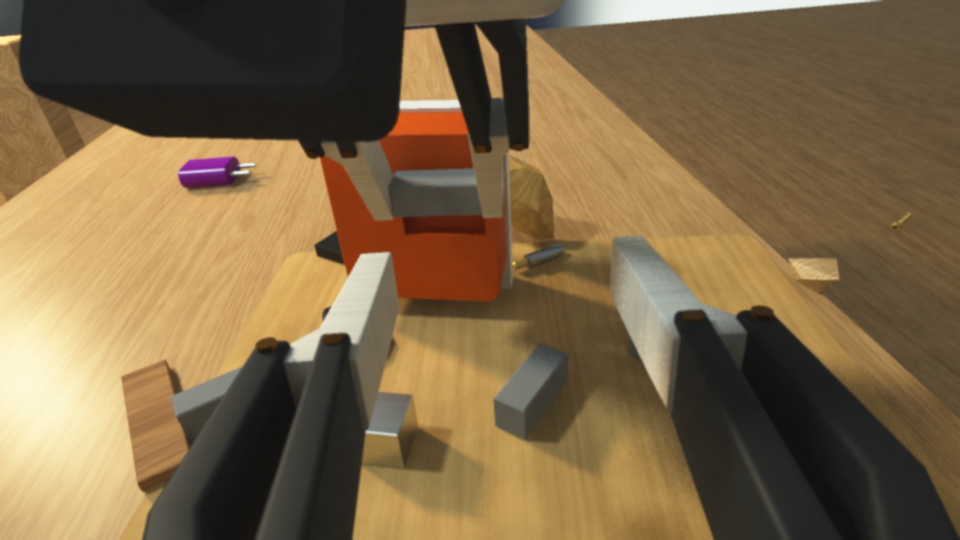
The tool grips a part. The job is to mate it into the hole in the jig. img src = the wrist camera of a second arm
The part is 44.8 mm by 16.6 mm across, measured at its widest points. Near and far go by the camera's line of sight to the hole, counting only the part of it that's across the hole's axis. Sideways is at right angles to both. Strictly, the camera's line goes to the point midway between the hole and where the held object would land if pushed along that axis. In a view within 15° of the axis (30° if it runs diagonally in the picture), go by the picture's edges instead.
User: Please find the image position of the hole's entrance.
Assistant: (443, 221)
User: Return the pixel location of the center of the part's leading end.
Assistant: (441, 184)
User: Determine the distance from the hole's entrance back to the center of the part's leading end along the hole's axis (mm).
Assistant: 3.6
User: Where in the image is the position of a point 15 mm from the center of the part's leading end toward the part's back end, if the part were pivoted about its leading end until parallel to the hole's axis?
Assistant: (435, 196)
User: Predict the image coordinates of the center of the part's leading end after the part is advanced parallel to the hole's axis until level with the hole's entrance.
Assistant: (443, 181)
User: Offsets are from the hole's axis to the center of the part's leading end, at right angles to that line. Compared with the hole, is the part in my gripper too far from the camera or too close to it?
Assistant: It's too close to the camera.
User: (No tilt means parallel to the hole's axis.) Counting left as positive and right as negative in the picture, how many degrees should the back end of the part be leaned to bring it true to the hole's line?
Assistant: 3°
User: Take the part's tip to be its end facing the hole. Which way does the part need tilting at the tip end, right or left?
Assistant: Right
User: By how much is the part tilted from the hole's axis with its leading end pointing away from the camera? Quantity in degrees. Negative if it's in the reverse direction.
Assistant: 2
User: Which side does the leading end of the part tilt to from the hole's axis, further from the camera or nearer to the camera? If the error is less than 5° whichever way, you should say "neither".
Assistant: neither
